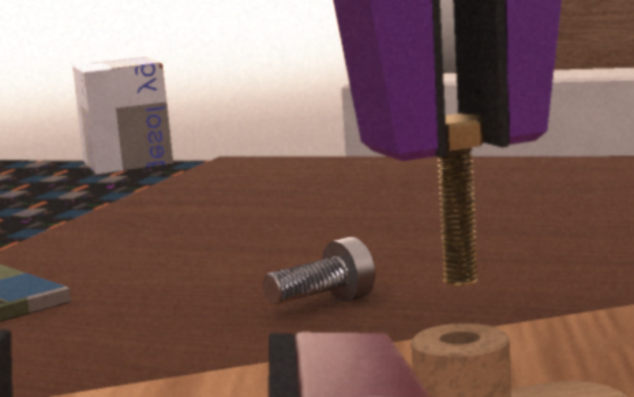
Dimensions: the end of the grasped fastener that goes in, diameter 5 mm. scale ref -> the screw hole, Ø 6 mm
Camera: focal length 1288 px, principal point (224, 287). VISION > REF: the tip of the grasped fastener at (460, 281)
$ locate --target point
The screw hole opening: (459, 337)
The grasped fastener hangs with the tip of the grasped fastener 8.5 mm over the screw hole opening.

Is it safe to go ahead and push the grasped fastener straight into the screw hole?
Yes. It's lined up and straight, so guide it straight in.
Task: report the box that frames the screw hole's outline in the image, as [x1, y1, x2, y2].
[439, 331, 480, 344]
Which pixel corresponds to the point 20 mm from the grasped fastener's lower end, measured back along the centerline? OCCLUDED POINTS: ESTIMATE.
(454, 144)
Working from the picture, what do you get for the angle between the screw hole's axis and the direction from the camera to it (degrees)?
71°
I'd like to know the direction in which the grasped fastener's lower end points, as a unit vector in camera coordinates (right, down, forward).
[0.09, 0.96, 0.27]
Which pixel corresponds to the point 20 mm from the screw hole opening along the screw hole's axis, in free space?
(454, 204)
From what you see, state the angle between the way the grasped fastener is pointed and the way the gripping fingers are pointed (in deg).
0°
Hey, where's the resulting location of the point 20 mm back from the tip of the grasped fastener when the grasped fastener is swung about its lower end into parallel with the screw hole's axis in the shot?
(454, 144)
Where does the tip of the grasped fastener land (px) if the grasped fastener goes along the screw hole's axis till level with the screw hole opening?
(463, 336)
